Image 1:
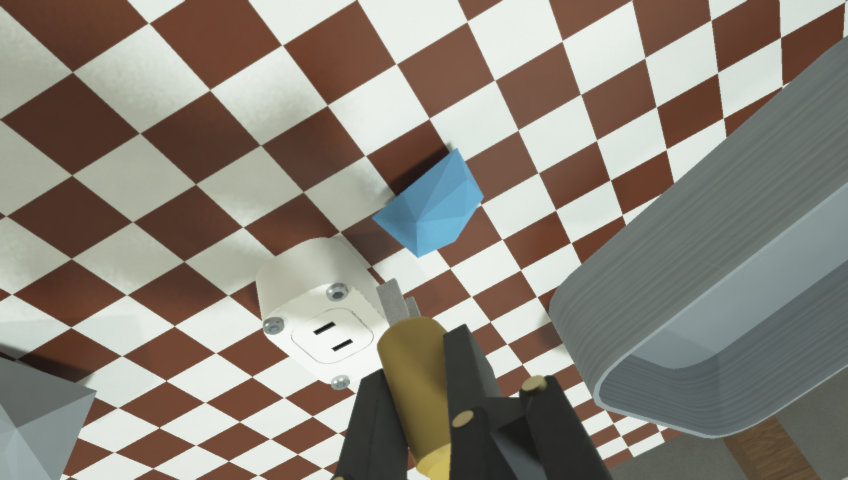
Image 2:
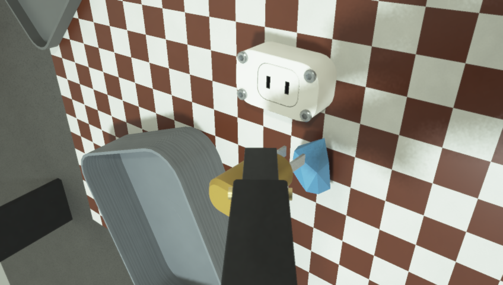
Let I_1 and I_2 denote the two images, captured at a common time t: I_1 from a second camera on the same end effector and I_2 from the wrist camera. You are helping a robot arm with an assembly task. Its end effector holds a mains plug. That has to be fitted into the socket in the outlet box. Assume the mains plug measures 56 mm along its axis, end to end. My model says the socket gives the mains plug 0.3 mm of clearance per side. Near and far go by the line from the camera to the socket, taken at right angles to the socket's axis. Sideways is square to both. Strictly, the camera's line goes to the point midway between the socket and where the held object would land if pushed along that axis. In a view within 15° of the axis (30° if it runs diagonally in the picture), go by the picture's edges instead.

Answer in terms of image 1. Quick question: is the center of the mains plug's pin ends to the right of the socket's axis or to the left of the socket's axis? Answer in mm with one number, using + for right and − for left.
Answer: 22.5
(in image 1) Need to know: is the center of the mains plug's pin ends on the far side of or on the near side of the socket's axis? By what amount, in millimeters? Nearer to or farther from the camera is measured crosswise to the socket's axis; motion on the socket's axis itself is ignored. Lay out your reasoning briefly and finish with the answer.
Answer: Image 1: tip at [395, 292], socket at [333, 337]
Image 2: tip at [294, 154], socket at [277, 85]
Let g be the gap along the axis, d the offset away from image 1's camera, and s the offset to the right in image 1
s ≈ 22.5 mm
In image 1 it looks -8.1 mm out along the axis: 0.8 g + 0.59 d - 0.04 s = -8.1
In image 2 it looks 38.2 mm across the axis (down is positive): -0.82 d + 0.57 s = 38.2
Solving: g = 13.8 mm, d = -30.9 mm
Final answer: near side, 30.9 mm
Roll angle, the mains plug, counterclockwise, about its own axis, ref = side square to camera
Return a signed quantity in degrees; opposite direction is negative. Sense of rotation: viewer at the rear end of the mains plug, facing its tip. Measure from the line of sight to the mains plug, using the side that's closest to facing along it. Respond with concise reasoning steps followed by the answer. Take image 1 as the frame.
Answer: Across its tip, its midline runs from [385, 297] to [404, 287]
Square to the camera, that would run from [385, 295] to [404, 288]
So it's rolled about 14° counterclockwise
Final answer: 14
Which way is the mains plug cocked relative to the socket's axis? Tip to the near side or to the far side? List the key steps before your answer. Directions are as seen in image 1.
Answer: If it were straight, the mains plug would be seen about 51° from end-on
It's seen about 56° from end-on
Its rear end leans 56 - 51 = 5° to the far side, so its tip points to the near side
Final answer: near side
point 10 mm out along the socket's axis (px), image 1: [339, 360]
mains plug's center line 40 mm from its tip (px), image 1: [439, 411]
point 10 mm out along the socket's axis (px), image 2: [267, 90]
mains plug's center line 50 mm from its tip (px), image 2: [232, 195]
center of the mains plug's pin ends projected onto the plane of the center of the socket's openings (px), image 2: [307, 144]
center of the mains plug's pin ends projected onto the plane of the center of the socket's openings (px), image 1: [383, 259]
